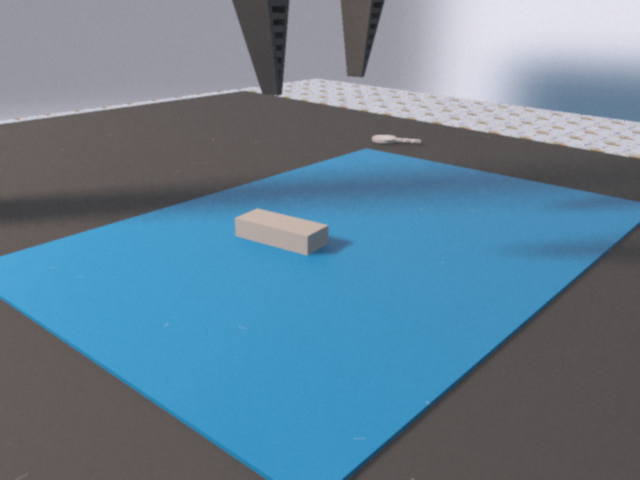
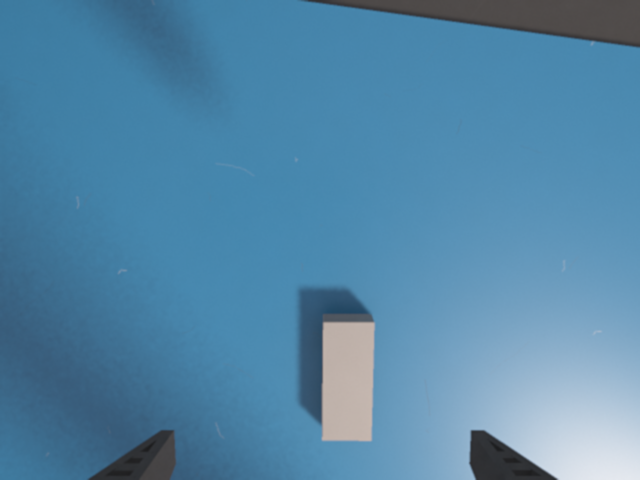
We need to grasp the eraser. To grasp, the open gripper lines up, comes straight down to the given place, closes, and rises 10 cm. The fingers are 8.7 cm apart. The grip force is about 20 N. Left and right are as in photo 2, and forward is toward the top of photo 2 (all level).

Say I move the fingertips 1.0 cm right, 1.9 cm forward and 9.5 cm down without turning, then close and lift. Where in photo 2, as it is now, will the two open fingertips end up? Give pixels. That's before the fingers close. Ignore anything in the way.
[251, 296] and [435, 296]

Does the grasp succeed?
No.
